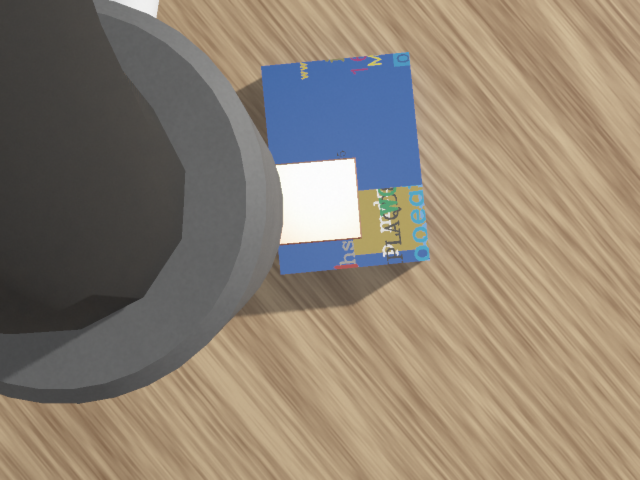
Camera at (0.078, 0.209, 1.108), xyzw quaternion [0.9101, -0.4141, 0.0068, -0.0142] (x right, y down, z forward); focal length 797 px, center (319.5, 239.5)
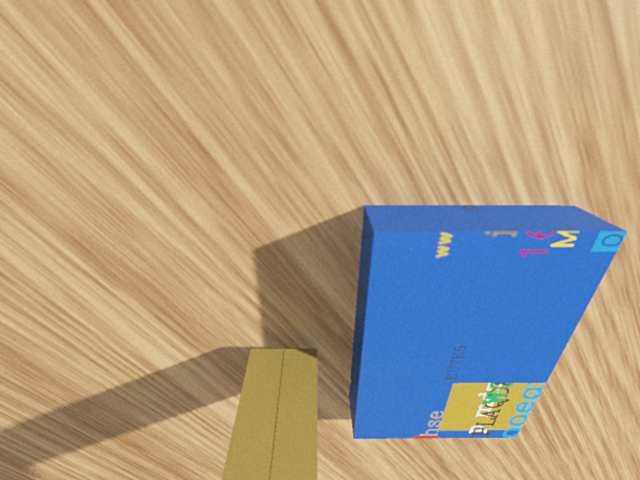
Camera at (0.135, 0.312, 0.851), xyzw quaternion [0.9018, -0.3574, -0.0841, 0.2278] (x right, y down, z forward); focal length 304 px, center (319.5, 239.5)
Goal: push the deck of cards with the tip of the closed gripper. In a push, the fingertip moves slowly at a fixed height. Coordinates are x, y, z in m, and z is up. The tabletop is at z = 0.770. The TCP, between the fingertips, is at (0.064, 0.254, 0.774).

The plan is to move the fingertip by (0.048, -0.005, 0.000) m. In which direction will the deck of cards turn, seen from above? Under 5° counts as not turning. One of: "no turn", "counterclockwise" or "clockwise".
clockwise

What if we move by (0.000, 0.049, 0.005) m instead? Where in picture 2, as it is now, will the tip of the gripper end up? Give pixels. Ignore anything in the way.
(162, 292)

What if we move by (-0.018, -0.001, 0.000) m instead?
(255, 385)

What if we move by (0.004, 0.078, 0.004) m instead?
(71, 215)
